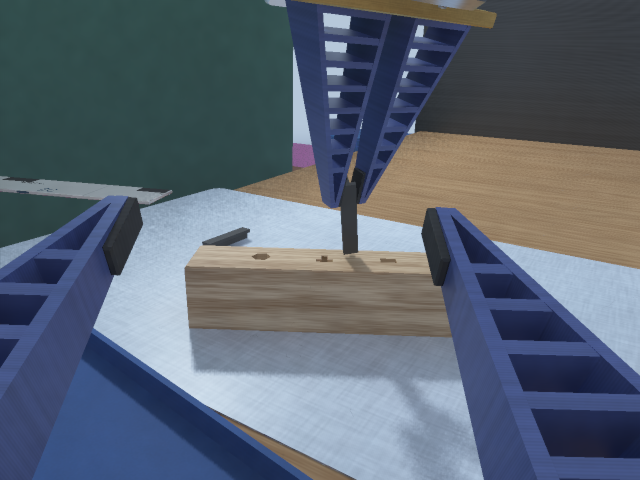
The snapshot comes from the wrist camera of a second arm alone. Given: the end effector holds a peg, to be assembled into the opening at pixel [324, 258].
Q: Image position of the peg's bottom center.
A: x=349, y=249

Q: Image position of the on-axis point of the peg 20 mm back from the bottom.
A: x=348, y=216

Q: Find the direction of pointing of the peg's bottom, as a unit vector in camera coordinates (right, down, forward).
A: [0.08, 0.77, 0.63]

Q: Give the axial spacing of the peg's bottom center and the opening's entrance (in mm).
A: 2.8 mm

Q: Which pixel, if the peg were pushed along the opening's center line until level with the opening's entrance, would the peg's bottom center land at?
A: x=349, y=254

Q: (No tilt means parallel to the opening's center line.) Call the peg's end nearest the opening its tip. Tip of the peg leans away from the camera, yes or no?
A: Yes

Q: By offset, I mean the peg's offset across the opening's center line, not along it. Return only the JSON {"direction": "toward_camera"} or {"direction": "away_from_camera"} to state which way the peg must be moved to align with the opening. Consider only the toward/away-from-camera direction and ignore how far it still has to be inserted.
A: {"direction": "toward_camera"}

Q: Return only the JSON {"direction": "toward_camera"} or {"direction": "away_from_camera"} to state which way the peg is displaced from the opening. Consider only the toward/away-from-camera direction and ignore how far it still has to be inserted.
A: {"direction": "away_from_camera"}

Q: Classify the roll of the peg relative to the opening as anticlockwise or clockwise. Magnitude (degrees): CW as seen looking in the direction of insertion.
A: Hard to tell from this view: probably between 2° anticlockwise and 34° anticlockwise. I'd look again from closer, or from another side.

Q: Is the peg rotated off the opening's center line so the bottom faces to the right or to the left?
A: right

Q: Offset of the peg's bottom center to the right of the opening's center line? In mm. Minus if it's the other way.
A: +12.0
